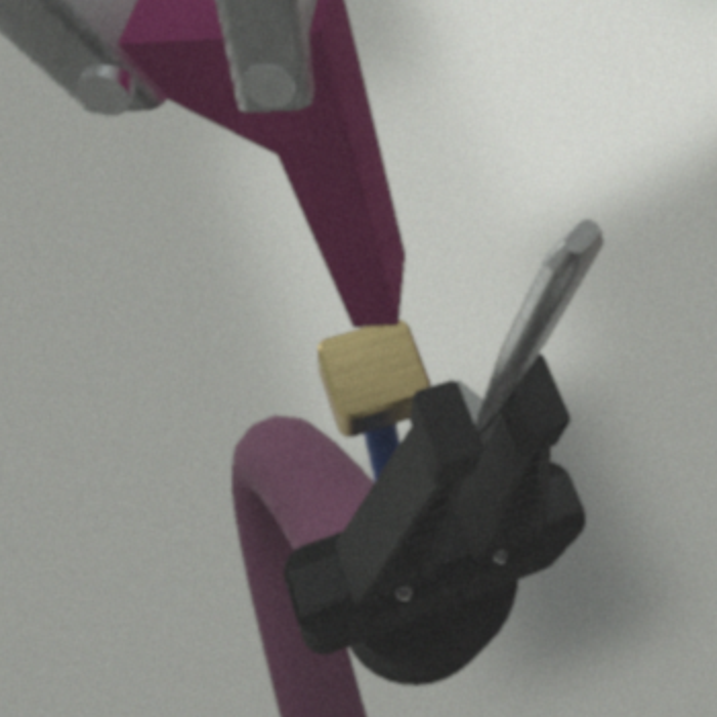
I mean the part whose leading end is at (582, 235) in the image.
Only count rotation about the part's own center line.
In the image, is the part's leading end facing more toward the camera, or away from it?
Toward

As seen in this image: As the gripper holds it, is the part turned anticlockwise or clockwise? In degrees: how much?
29.9° anticlockwise

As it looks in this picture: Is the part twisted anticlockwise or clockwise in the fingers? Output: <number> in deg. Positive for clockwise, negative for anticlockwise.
-29.9

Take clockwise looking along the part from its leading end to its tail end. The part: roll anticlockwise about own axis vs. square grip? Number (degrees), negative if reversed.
29.9

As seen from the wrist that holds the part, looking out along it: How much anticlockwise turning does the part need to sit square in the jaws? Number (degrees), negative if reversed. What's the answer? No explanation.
29.9
